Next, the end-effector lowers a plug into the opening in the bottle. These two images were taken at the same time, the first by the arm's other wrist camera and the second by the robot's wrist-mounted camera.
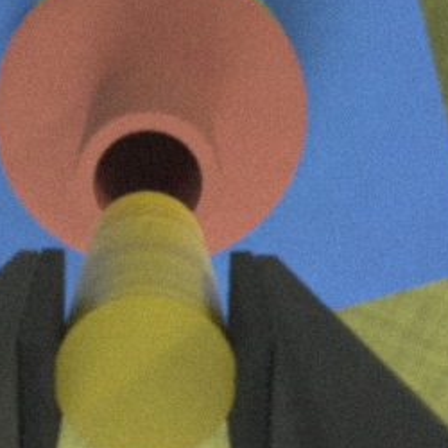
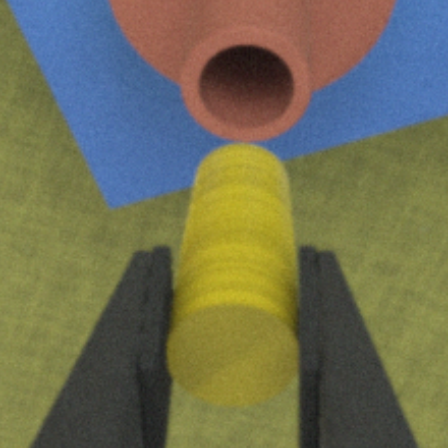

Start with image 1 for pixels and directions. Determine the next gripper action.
It's lined up and straight, so slide it straight in.
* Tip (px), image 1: (146, 245)
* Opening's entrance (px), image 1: (147, 183)
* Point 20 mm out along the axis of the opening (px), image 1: (147, 222)
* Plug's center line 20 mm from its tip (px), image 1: (146, 302)
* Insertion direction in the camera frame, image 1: [0.02, -0.32, 0.95]
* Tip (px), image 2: (241, 183)
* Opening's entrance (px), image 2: (246, 87)
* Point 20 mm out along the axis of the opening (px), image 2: (243, 149)
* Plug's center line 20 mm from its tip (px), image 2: (237, 261)
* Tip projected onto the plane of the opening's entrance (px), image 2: (246, 87)
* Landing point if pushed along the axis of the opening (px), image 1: (147, 183)

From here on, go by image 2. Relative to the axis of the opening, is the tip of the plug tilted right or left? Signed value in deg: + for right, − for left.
0
